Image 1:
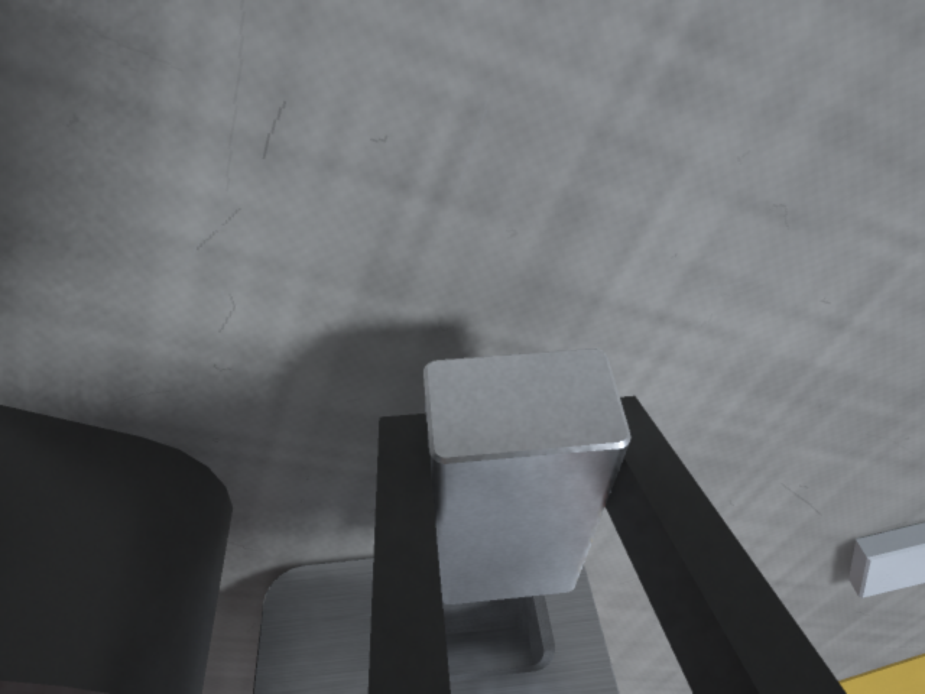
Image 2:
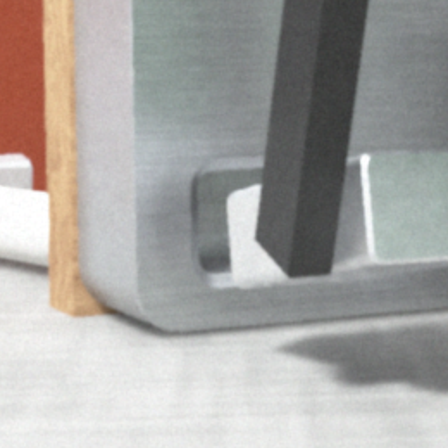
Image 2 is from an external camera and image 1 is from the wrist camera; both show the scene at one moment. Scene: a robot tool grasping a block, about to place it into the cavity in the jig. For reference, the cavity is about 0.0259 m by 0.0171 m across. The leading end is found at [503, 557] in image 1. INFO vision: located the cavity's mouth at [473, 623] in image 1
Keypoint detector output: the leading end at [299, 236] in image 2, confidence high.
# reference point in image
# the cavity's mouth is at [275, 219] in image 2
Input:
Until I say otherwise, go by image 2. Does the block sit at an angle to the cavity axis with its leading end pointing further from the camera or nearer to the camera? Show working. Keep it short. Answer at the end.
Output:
Leading end at [299, 236]
30 mm back along its center line: [382, 218]
If it were straight, that would be at [385, 258]
The difference has a component of 9.8 px nearer to the camera
At about 6.28 px/mm, that's 9.8 / 6.28 = 1.6 mm
Its tail end leans asin(1.6 / 30) = 3° that way, so its leading end points further from the camera
Final answer: Further

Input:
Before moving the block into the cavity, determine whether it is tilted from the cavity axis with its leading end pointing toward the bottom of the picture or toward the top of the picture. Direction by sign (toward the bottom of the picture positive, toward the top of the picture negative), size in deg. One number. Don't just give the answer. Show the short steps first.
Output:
Leading end at [299, 236]
30 mm back along its center line: [382, 218]
If it were straight, that would be at [385, 258]
The difference has a component of 38.4 px toward the top of the picture
At about 7.1 px/mm, that's 38.4 / 7.1 = 5.4 mm
Its tail end leans asin(5.4 / 30) = 10° that way, so its leading end points toward the bottom of the picture
Final answer: 10

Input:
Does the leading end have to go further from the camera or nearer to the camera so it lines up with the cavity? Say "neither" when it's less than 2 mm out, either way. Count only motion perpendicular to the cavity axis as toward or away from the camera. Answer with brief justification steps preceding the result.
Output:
Image 2: leading end at [299, 236], cavity at [275, 219]
Image 1: leading end at [503, 557], cavity at [473, 623]
Let g be the gap along the axis, d the offset away from image 2's camera, and s the offset downward in image 2
s ≈ 1.7 mm
In image 2 it looks 4.2 mm out along the axis: 0.4 g + 0.91 d - 0.01 s = 4.2
In image 1 it looks 5.3 mm across the axis (right is positive): -0.99 d + 0.17 s = 5.3
Solving: g = 22.1 mm, d = -5.1 mm
Final answer: Further
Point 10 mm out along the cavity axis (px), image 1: [473, 597]
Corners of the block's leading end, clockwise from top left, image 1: [436, 526], [558, 514], [573, 589], [442, 603]
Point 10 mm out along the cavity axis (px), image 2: [299, 225]
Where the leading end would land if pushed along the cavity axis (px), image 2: [245, 223]
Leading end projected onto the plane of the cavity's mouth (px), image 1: [500, 619]

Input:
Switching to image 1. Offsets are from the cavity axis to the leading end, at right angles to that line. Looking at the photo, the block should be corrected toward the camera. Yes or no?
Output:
Yes

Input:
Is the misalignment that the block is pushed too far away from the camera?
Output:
Yes

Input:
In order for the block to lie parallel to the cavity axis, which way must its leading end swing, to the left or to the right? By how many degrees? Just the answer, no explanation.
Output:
2° right

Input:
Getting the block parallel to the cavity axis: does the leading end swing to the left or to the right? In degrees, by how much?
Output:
2° right
